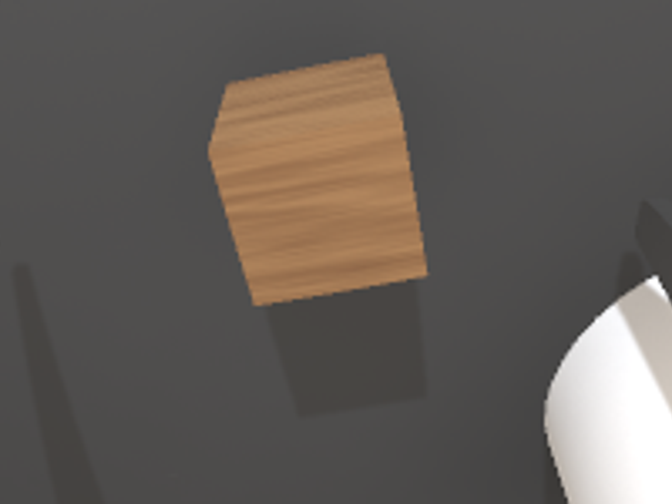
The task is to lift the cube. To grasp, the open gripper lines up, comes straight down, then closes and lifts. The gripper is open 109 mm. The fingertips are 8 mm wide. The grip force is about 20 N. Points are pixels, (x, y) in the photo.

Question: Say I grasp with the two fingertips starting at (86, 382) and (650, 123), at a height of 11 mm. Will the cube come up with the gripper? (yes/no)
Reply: no
